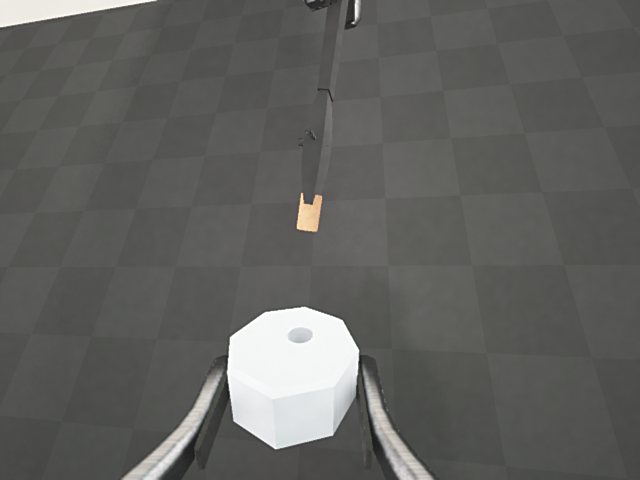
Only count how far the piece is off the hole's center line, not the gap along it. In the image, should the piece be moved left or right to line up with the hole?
Left

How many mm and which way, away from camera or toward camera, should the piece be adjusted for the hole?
16.5 mm toward the camera.

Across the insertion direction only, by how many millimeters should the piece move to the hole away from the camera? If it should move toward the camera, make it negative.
-16.5 mm

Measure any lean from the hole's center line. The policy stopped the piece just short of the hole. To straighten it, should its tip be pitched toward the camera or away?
Its tip should be pitched away from the camera.

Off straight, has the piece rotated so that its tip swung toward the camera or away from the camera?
Toward the camera

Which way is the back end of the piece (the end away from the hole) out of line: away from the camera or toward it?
Away from the camera

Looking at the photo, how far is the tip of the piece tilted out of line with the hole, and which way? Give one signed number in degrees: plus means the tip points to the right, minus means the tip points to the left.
-9°

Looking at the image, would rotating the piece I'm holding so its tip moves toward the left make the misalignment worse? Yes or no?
Yes
